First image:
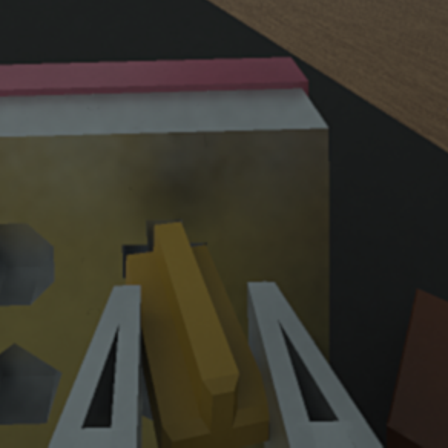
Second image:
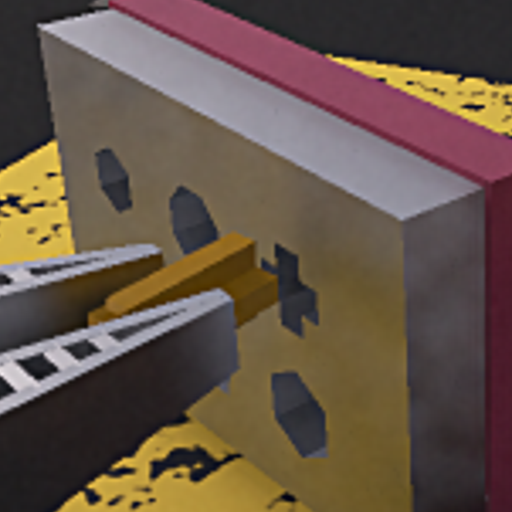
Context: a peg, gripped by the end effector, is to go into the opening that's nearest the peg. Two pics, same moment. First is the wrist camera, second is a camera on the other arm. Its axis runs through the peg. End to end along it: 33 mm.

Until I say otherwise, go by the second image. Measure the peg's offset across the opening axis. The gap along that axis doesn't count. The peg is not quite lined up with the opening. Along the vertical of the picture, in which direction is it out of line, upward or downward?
Upward
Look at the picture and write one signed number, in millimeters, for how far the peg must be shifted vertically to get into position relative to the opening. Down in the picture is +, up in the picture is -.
+6.4 mm
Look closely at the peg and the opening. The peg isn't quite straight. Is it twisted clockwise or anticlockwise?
clockwise
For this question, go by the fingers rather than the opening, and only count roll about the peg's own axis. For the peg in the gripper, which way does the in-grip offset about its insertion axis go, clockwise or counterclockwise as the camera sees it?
clockwise
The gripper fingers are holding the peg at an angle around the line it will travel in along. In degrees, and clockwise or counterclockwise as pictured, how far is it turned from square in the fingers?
3.6 degrees, clockwise
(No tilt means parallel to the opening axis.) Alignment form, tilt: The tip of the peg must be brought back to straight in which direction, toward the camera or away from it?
The tip must be brought back 10.0° toward the camera.
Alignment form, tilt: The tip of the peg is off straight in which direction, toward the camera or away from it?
The tip is off straight by 10.0° away from the camera.
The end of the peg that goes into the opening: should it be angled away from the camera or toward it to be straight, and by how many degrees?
Toward the camera, 10.0°
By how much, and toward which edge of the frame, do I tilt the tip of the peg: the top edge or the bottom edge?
6.6° toward the bottom edge
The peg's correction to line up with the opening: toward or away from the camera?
Away
